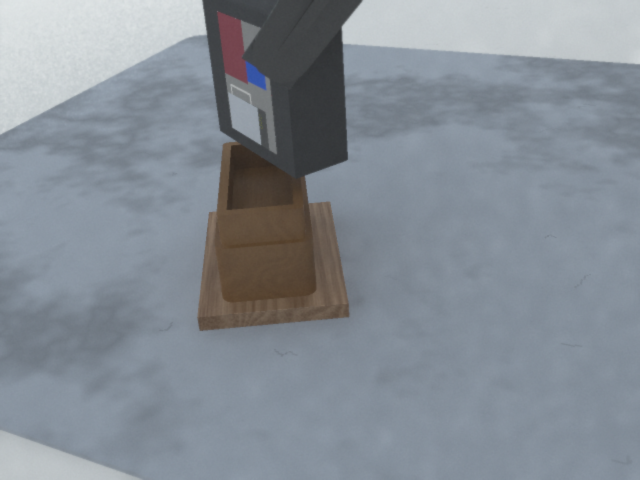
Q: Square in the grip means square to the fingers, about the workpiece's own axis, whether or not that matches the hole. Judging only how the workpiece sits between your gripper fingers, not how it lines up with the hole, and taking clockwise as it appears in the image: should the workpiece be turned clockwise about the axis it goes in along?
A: Yes
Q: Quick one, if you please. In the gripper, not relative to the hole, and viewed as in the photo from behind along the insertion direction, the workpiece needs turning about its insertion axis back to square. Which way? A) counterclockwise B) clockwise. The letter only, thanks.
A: B
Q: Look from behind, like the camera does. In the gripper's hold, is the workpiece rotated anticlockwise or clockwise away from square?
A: It's rotated anticlockwise by 30 degrees.
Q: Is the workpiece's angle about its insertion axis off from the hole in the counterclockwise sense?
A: Yes.
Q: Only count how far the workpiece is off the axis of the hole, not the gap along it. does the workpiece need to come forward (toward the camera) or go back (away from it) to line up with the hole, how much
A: forward, 3.4 mm
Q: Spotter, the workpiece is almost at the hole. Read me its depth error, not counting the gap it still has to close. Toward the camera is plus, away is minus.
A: -3.4 mm
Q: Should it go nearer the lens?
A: Yes
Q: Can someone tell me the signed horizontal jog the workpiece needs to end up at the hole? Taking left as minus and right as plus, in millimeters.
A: -7.8 mm
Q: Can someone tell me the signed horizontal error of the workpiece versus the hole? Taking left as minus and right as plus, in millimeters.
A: +7.8 mm
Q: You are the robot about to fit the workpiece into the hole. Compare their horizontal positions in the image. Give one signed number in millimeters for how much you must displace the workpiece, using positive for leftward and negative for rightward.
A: +7.8 mm
